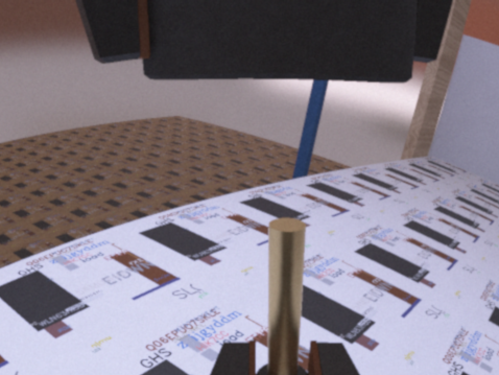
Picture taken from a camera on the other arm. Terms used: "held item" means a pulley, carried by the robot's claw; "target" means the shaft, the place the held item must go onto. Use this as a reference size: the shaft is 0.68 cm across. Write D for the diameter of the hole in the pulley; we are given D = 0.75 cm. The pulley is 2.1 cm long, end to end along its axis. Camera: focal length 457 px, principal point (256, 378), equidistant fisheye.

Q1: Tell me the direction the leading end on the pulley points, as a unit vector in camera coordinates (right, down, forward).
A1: [0.01, 0.75, 0.66]

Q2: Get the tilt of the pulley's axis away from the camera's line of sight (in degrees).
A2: 87°

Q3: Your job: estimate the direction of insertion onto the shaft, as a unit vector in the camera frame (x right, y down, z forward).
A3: [0.01, 0.75, 0.66]

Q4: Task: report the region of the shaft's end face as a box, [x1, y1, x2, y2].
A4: [268, 217, 305, 231]

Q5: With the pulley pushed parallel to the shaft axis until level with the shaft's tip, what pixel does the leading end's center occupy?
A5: (276, 217)

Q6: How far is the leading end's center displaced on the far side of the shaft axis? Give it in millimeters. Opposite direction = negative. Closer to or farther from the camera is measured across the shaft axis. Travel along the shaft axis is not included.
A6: 3.6

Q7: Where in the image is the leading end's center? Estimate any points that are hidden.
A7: (277, 71)

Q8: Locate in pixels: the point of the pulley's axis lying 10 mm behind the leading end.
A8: (277, 15)

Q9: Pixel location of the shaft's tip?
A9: (287, 224)

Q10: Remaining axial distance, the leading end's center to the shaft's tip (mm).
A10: 27.6 mm
